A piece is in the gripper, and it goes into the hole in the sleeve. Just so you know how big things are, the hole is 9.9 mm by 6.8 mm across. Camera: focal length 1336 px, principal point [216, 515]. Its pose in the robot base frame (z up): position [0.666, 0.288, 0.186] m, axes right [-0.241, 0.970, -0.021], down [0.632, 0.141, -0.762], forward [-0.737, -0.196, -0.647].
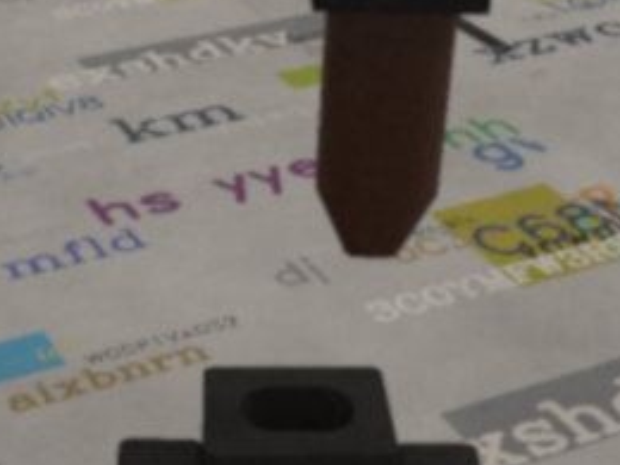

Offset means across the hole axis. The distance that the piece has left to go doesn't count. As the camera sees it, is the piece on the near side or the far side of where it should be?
the far side
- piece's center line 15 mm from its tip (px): [387, 59]

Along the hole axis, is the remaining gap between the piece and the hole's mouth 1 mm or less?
no
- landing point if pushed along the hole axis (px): [354, 405]
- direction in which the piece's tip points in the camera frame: [-0.02, 0.84, 0.55]

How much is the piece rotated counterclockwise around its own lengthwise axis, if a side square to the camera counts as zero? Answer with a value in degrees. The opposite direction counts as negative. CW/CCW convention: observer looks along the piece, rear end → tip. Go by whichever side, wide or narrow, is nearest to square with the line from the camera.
+7

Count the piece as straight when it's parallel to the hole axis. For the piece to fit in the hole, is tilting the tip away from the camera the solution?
Yes

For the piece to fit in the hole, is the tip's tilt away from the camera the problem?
No

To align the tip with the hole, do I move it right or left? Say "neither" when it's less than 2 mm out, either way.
left

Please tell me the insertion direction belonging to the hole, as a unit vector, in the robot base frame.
[0.01, -0.04, -1.00]
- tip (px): [370, 251]
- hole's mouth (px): [297, 408]
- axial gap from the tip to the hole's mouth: 15.2 mm
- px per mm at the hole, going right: 11.5

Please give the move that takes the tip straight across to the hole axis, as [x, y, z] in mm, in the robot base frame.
[1.8, -4.7, 0.2]

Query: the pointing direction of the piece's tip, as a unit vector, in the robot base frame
[0.13, -0.01, -0.99]
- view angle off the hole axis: 54 deg
